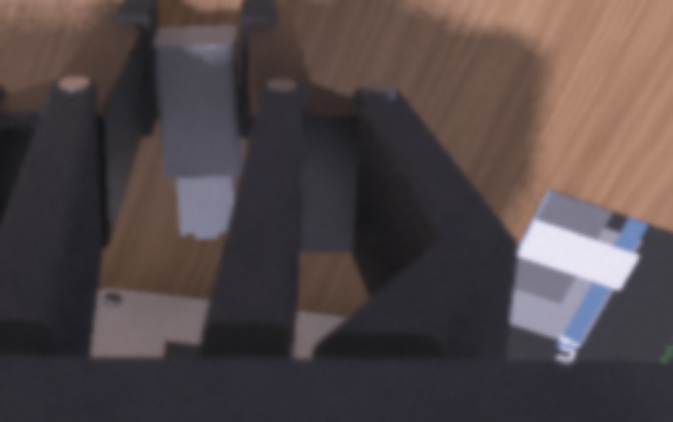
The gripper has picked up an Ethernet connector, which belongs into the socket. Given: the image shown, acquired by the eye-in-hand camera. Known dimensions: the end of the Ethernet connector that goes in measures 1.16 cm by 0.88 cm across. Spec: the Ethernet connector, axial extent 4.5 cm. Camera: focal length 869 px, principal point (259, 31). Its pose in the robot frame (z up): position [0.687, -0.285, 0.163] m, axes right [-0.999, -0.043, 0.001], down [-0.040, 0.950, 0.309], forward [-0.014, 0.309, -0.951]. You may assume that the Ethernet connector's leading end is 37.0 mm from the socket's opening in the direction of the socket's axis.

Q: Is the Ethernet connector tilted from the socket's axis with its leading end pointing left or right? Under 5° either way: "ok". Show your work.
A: Leading end at (207, 226)
30 mm back along its center line: (199, 100)
If it were straight, that would be at (225, 102)
The difference has a component of 26.0 px left
At about 4.7 px/mm, that's 26.0 / 4.7 = 5.5 mm
Its tail end leans asin(5.5 / 30) = 11° that way, so its leading end points right
=> Right
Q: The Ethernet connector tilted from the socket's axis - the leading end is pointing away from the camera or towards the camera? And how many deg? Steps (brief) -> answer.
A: If it were straight, the Ethernet connector would be seen about 59° from end-on
It's seen about 60° from end-on
Its tail end leans 60 - 59 = 1° away from the camera, so its leading end points towards the camera
=> Towards, 1°
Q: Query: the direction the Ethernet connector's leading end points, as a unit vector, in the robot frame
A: [-0.08, 1.00, 0.01]
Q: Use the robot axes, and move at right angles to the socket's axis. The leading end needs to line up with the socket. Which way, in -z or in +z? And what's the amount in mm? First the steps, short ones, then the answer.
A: Move right ≈ 0.4 mm, along [-0.99, 0.10, 0.02]
Move away from the camera ≈ 3.1 mm, along [-0.02, 0.00, -1.00]
z: 0.4 × 0.02 + 3.1 × -1.0 = -3.1 mm
=> -z, 3.1 mm
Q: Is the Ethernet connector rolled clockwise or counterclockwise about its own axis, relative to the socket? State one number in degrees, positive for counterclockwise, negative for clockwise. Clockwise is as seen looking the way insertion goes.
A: 0
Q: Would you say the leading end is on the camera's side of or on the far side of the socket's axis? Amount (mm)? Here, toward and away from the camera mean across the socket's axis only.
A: Camera's side, 3.1 mm
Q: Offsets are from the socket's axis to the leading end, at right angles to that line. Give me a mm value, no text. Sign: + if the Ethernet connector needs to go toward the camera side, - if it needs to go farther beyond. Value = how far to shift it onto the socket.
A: -3.1
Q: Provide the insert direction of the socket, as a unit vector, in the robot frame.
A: [0.10, 0.99, 0.00]
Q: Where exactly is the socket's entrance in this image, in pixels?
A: (190, 354)
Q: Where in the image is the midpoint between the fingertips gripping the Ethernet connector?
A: (200, 54)
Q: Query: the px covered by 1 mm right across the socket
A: 4.2
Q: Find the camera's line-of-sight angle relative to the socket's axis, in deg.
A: 51°
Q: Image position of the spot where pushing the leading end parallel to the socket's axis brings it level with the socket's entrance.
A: (187, 362)
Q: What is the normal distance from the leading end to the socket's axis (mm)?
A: 3.2 mm
